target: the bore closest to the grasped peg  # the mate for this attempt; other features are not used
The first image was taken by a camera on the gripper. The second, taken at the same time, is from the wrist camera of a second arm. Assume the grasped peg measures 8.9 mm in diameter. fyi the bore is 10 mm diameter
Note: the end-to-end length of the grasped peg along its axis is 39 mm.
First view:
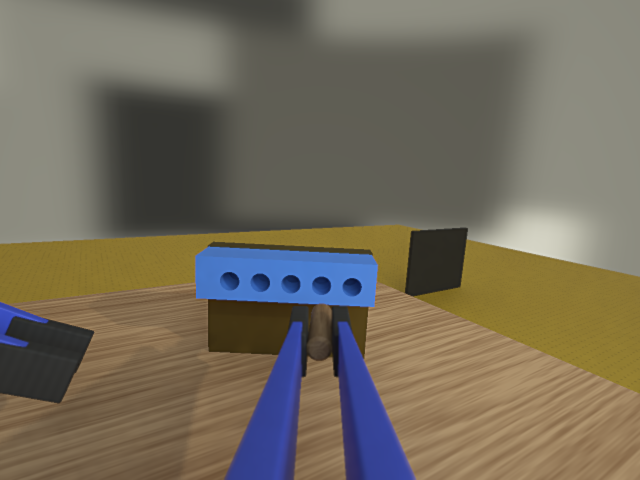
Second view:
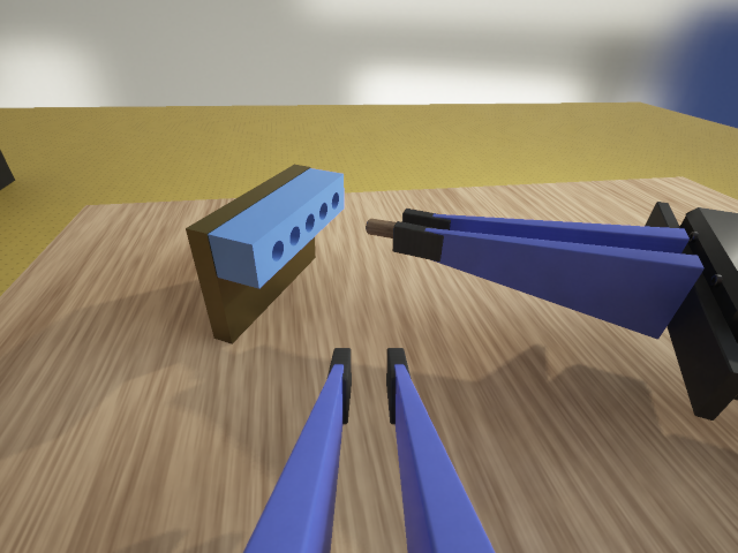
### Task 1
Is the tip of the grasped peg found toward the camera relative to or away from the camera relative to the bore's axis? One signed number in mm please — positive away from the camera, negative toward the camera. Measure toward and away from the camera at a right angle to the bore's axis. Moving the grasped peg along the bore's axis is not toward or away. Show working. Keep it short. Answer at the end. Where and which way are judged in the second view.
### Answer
The second view: tip at (368, 226), bore at (323, 211)
The first view: tip at (321, 312), bore at (321, 285)
Let g be the gap along the axis, d the offset away from the second view's camera, and s the offset downward in the second view
s ≈ 3.0 mm
In the second view it looks 25.0 mm out along the axis: 0.91 g + 0.42 d = 25.0
In the first view it looks 0.0 mm across the axis (right is positive): 0.85 d - 0.53 s = 0.0
Solving: g = 26.6 mm, d = 1.9 mm
So: 1.9

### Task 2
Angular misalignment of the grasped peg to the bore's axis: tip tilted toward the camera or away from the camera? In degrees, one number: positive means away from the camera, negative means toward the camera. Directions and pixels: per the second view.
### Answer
3
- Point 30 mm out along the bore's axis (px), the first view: (321, 307)
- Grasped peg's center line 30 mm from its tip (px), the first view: (319, 339)
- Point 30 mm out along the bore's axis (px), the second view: (373, 221)
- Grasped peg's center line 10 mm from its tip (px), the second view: (385, 228)
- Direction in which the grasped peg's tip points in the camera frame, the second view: [-0.92, -0.20, 0.34]
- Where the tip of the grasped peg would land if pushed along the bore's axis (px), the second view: (323, 217)
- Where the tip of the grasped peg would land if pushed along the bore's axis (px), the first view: (321, 292)

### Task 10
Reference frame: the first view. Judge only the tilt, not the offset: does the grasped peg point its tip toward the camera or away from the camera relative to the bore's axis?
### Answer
Away

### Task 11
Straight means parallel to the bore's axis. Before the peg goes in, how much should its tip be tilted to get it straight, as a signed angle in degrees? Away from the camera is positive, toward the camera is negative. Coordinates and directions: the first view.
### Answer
-3°
